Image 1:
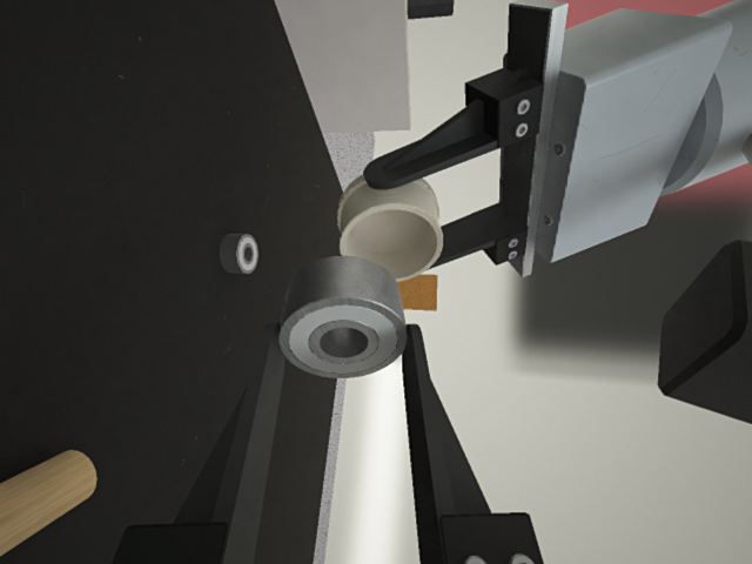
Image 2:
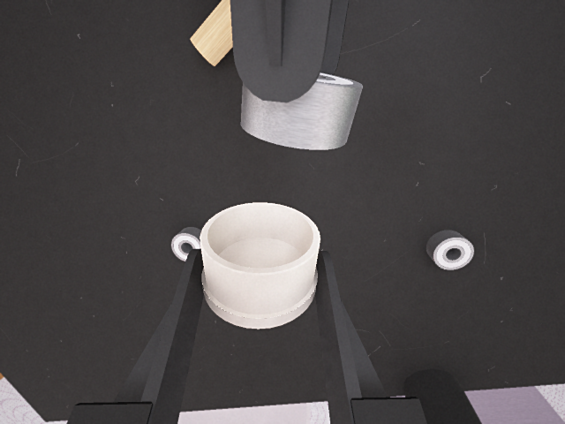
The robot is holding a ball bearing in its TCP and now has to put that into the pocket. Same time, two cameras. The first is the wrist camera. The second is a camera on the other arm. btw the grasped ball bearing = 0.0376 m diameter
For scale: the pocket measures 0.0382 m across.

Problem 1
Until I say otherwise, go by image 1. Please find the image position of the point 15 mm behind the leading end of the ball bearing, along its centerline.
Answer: (344, 336)
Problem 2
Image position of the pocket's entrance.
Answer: (391, 248)
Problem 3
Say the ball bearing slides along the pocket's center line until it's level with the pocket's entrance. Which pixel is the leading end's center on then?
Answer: (346, 237)
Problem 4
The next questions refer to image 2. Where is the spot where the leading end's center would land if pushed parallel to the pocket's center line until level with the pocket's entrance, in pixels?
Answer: (287, 209)
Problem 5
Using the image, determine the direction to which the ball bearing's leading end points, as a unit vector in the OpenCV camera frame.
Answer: [-0.14, 0.82, 0.56]
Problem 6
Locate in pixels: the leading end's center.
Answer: (294, 129)
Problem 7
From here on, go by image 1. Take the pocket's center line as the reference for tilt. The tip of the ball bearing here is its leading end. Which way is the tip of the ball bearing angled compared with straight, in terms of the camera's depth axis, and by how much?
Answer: Away from the camera, 6°
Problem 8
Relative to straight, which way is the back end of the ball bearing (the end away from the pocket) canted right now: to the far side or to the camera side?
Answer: Camera side
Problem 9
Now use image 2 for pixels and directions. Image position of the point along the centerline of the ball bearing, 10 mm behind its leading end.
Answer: (299, 99)
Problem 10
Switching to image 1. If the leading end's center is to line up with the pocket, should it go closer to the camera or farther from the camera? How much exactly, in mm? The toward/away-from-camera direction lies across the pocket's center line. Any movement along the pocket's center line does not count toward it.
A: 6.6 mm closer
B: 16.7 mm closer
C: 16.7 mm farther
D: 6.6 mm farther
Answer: D
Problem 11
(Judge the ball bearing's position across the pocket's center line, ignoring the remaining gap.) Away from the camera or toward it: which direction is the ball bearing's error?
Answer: Toward the camera.
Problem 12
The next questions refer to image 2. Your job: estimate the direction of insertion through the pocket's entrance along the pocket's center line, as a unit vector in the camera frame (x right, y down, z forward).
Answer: [-0.05, 0.85, 0.52]
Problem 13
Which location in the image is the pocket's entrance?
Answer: (261, 230)
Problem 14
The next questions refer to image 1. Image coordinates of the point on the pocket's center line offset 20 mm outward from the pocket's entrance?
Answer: (394, 283)
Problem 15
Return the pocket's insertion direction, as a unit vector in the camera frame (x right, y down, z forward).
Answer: [-0.04, -0.74, 0.68]
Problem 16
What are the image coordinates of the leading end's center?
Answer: (344, 300)
